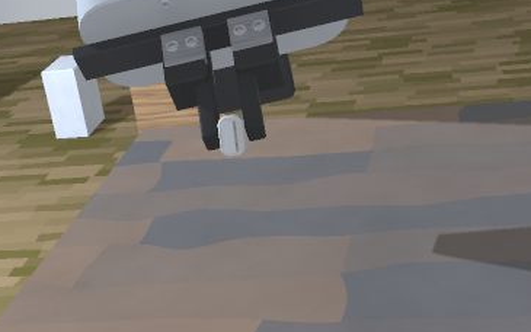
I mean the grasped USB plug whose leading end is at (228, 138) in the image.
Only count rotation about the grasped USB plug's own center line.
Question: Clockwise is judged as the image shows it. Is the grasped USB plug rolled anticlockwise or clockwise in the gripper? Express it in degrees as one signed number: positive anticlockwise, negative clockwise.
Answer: -6
